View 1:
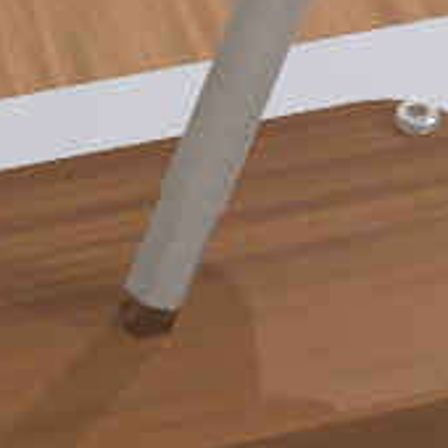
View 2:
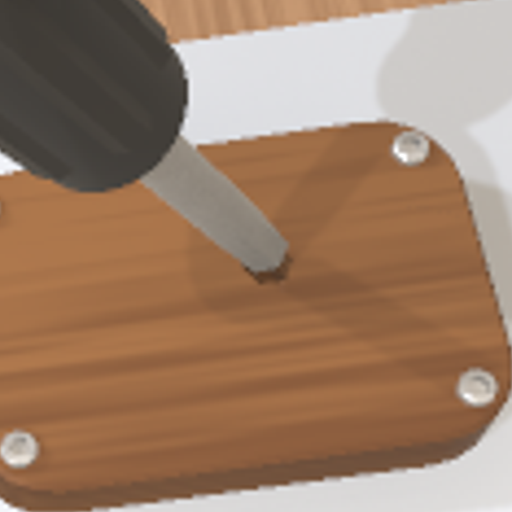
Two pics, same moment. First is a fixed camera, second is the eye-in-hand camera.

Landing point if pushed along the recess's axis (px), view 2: [261, 260]
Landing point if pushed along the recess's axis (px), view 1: [153, 318]
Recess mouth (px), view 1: [145, 317]
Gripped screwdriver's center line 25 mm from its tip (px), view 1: [252, 51]
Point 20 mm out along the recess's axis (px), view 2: [294, 171]
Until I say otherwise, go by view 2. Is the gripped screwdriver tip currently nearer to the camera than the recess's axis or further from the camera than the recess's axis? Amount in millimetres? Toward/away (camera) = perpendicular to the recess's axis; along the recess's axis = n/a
0 mm
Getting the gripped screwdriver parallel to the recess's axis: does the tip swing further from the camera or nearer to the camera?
Nearer
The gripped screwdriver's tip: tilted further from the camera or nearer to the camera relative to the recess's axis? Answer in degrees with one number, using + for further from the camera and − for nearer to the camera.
21
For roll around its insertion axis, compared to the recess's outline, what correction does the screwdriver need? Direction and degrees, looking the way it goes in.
Counterclockwise 6°
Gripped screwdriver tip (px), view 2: [264, 250]
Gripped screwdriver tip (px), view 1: [152, 298]
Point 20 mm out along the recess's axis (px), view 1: [140, 141]
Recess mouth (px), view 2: [267, 262]
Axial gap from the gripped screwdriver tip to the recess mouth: 2 mm
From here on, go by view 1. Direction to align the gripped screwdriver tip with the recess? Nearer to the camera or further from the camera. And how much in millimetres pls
0 mm
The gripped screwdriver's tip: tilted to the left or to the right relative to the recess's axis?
Left
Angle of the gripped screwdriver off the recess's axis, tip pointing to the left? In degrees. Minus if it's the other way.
22
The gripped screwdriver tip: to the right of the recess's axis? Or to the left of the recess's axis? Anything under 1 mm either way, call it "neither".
neither
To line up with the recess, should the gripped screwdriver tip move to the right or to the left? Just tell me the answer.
Left
